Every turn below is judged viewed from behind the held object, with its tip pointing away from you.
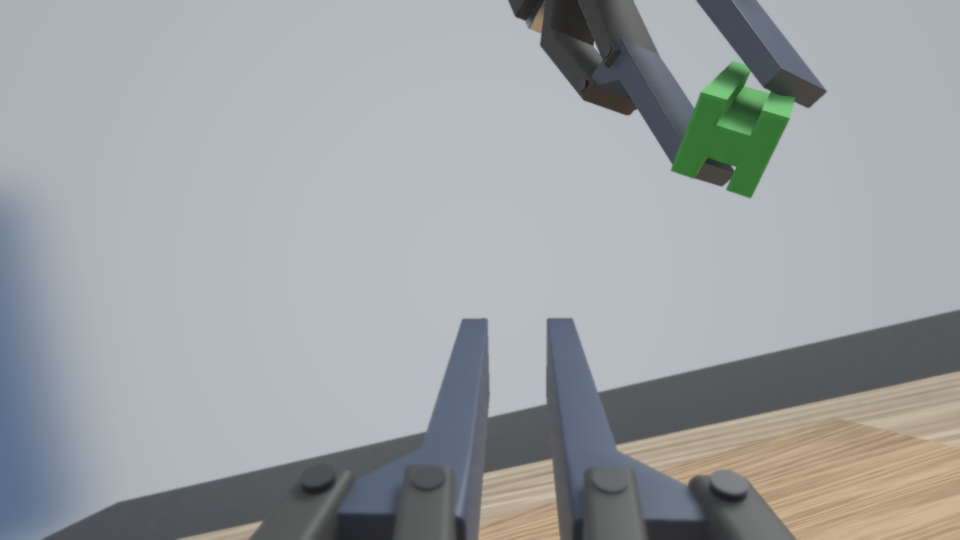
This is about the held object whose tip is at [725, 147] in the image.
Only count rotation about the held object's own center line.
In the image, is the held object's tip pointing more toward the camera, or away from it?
Toward

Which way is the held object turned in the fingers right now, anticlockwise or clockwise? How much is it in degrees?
23° clockwise
